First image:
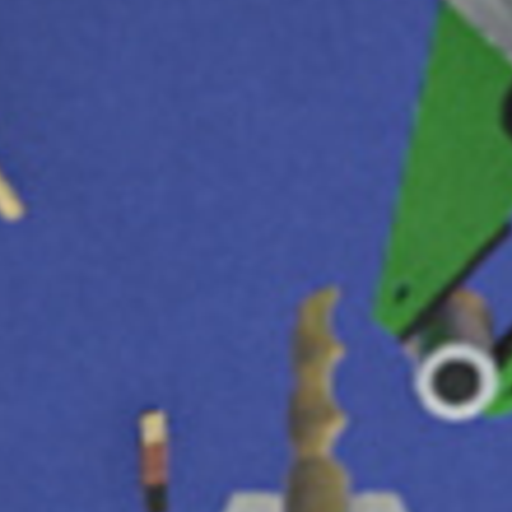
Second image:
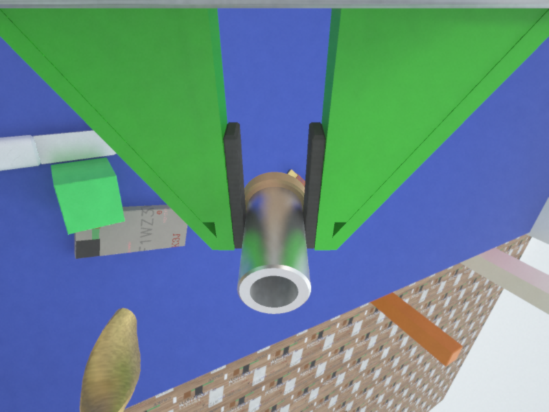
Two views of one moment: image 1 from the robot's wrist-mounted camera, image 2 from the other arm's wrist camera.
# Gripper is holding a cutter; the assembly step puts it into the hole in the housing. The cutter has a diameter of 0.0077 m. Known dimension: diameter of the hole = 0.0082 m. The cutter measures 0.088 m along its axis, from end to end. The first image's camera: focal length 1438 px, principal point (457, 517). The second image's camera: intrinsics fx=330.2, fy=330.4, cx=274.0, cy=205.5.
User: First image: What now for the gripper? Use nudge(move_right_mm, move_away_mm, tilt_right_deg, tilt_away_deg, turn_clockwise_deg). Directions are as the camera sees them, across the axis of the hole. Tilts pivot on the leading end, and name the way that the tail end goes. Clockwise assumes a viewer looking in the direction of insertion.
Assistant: nudge(20.5, 14.5, -1, -8, 0)
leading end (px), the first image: (317, 303)
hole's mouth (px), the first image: (456, 382)
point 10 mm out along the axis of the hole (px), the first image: (460, 406)
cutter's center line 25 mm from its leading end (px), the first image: (317, 384)
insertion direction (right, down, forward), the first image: [-0.06, -0.44, 0.90]
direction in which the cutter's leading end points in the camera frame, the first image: [-0.08, -0.56, 0.83]
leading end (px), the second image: (125, 320)
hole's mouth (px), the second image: (274, 292)
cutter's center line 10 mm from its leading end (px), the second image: (109, 383)
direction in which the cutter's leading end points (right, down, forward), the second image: [-0.10, -0.66, 0.75]
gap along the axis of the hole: 3 mm
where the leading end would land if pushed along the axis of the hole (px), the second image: (132, 306)
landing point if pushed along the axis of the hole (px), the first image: (318, 297)

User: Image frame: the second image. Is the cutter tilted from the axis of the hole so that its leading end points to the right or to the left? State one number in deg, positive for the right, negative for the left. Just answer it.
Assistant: -7

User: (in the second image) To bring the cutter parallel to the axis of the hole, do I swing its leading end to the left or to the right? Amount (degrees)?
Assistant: 7° right
